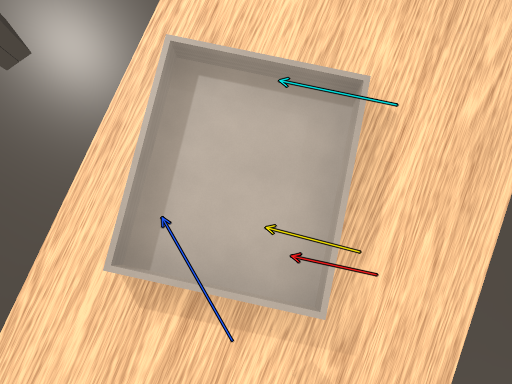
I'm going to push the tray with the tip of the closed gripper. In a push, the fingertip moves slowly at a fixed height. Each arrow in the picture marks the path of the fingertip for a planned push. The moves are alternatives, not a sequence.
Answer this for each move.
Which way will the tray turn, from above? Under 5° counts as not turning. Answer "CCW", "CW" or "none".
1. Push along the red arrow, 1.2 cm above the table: CW
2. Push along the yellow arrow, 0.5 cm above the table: CW
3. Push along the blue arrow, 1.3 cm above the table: CW
